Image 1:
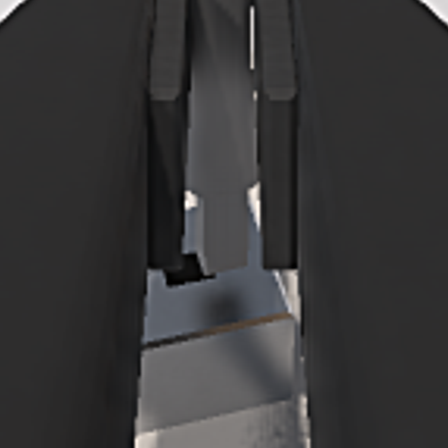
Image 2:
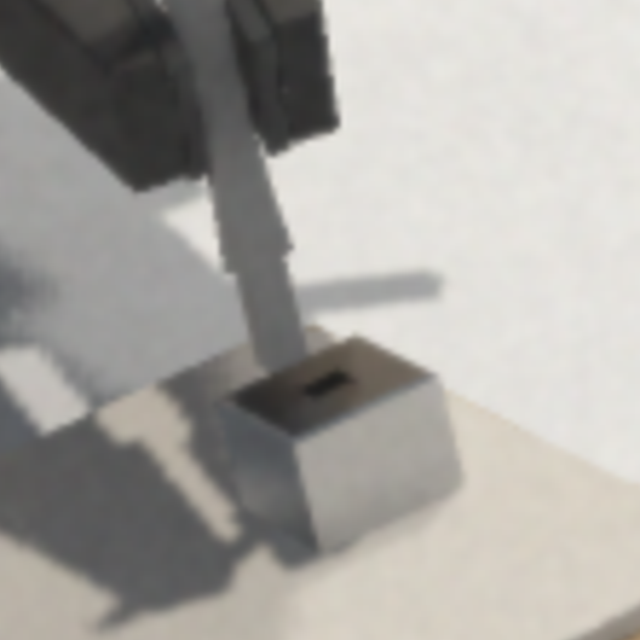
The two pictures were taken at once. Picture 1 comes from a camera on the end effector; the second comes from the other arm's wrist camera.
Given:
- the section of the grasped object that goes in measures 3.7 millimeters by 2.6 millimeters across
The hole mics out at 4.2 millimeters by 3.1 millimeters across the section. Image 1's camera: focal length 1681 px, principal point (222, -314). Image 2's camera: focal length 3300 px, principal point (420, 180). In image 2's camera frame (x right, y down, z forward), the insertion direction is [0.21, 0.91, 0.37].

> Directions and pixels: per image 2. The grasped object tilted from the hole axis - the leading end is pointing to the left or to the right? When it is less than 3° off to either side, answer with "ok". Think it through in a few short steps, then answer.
Leading end at (283, 362)
30 mm back along its center line: (201, 28)
If it were straight, that would be at (201, 28)
The difference has a component of 0.0 px to the right
At about 12.44 px/mm, that's 0.0 / 12.44 = 0.0 mm
Its rear end leans asin(0.0 / 30) = 0° that way
Final answer: ok
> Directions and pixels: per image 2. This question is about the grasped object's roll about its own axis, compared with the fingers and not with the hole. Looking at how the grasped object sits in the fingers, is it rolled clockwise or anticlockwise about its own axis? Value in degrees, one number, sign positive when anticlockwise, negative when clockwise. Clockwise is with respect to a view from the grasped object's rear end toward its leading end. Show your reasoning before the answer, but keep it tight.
Across its leading end, its midline runs from (265, 370) to (301, 353)
Square in the fingers, that would run from (263, 368) to (304, 355)
So it's rolled about 16° anticlockwise
Final answer: 16
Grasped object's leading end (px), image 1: (222, 259)
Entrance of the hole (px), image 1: (188, 268)
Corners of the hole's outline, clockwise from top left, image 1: (159, 259), (207, 248), (217, 277), (167, 288)
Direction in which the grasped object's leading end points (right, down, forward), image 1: [0.00, 0.86, 0.50]
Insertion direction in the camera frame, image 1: [0.00, 0.86, 0.50]
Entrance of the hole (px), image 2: (326, 384)
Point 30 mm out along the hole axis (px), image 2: (245, 52)
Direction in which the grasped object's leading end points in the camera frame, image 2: [0.21, 0.91, 0.37]
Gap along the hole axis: 2.6 mm
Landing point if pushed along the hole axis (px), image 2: (290, 389)
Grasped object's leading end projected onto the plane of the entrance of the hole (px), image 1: (222, 281)
